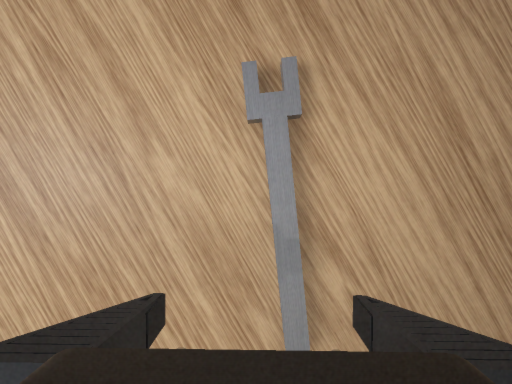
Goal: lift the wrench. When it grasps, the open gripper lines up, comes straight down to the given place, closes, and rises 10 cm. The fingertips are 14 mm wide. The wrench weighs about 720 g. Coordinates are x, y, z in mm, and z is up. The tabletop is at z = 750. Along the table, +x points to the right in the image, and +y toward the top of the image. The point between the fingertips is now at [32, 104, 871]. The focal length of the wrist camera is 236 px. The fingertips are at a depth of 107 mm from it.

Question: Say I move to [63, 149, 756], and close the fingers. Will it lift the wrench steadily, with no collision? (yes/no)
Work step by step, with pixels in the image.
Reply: Open fingertips: [246, 197] and [337, 198]
Their height above the table: 6 mm
Way in: clear.
The fingers overlap it by 8 mm from their tips.
Width at the pads: 23 mm
Once gripped, the pads press on it about 5° from head-on.
Weight: about 720 g
Center of mass: [281, 194], 4 mm horizontally from the middle of where it's gripped
The pads can hold that.
Answer: yes

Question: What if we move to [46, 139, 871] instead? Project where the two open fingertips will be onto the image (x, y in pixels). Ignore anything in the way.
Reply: [195, 231] and [384, 233]

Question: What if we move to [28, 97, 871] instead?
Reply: [156, 323] and [342, 325]
